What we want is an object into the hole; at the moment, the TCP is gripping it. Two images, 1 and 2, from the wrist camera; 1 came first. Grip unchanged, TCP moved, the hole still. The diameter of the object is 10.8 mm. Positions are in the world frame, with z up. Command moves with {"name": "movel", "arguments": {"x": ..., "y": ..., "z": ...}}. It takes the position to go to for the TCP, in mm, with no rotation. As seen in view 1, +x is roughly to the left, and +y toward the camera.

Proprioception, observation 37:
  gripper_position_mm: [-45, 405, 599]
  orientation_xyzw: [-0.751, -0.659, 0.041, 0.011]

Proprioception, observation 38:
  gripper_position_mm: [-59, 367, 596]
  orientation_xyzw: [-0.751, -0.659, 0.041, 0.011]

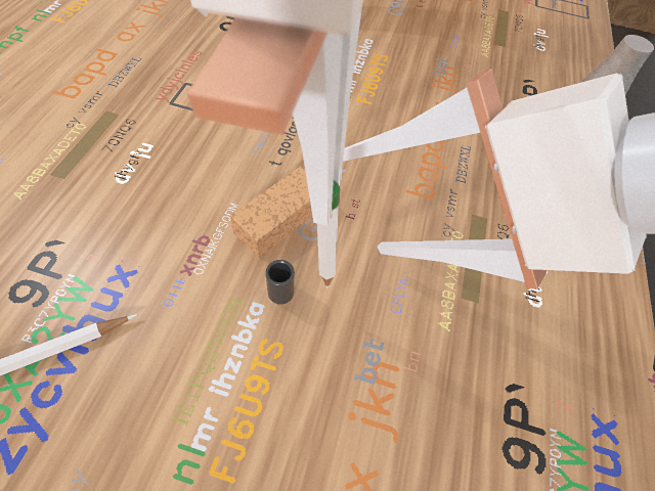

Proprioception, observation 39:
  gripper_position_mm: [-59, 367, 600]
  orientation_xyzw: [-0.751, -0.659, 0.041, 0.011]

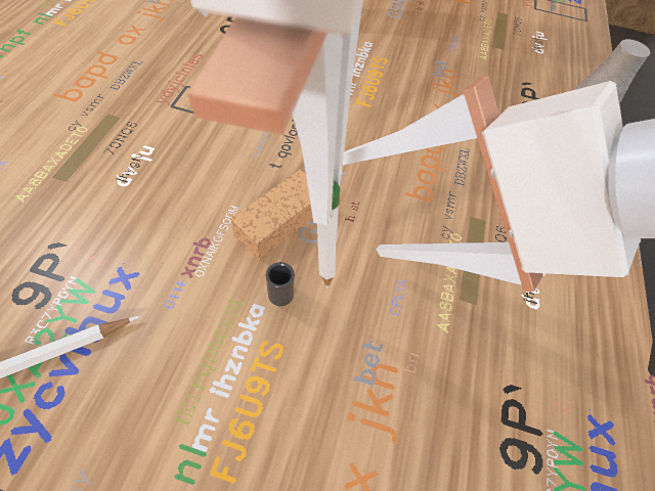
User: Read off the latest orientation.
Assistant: [-0.751, -0.659, 0.041, 0.011]
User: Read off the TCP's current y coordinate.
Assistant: 367 mm
